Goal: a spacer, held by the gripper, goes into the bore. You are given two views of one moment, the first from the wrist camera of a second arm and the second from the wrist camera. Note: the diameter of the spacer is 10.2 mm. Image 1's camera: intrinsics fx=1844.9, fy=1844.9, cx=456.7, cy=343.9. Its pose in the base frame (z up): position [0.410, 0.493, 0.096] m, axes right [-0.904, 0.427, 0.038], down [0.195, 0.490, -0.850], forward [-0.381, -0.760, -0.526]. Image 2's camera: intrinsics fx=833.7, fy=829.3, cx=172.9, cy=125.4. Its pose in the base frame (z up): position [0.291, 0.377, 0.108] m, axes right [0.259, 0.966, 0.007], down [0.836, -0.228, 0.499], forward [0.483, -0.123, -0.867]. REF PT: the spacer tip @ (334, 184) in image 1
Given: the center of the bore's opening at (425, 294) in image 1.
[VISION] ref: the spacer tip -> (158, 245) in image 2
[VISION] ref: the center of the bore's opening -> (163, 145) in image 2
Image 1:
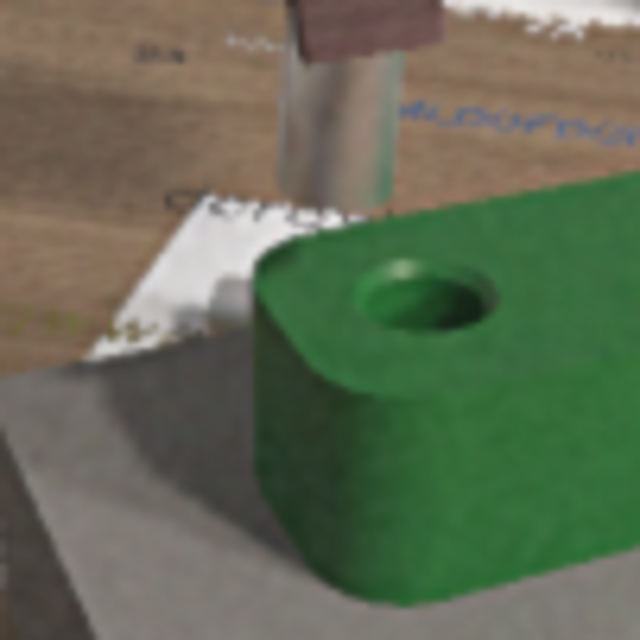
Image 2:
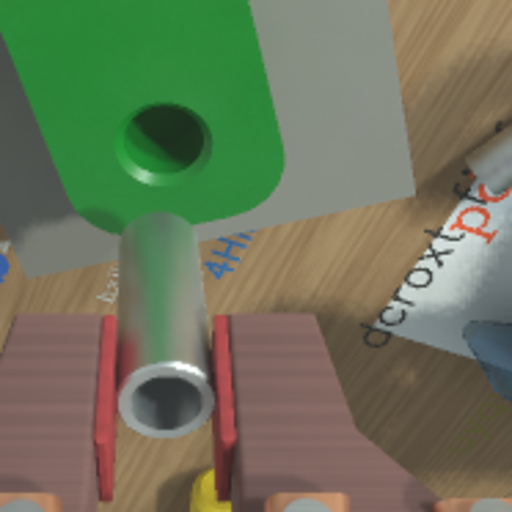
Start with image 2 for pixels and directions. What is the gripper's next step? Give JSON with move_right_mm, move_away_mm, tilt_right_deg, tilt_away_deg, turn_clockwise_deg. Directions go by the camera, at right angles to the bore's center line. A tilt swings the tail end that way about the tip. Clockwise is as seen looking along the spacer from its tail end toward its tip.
{"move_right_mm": 0.5, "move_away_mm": -8.3, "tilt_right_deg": -2, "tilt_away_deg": 3, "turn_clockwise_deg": 0}
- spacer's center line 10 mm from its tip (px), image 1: (342, 80)
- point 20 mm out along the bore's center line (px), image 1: (432, 92)
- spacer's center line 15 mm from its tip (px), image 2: (162, 321)
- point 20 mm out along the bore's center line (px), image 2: (163, 234)
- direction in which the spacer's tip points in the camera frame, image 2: [-0.04, -0.45, 0.89]
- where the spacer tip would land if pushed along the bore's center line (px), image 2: (159, 195)
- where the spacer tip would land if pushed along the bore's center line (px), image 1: (334, 296)
